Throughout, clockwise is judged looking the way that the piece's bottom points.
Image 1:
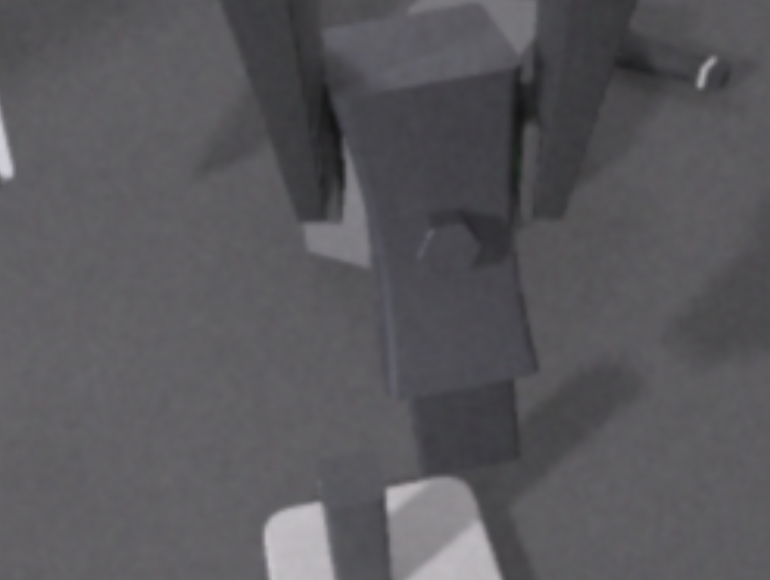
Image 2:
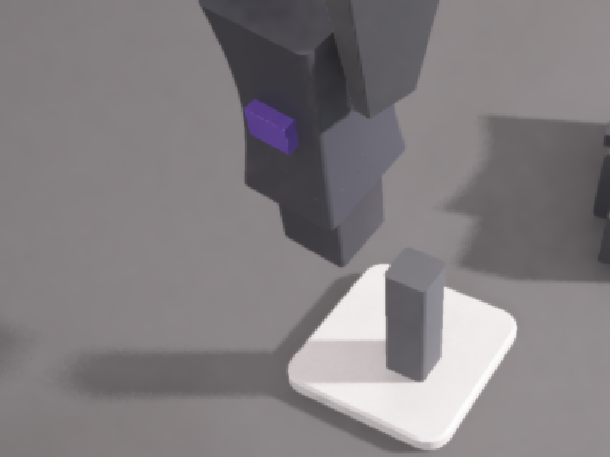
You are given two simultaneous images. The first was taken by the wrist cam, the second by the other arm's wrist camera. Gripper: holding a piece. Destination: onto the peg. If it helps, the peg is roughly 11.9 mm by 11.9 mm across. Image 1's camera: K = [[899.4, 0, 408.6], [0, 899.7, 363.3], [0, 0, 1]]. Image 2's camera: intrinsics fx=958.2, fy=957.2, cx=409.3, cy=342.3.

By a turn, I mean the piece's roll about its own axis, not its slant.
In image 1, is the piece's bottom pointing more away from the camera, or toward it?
away
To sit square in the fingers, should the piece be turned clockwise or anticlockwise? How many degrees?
8 degrees clockwise
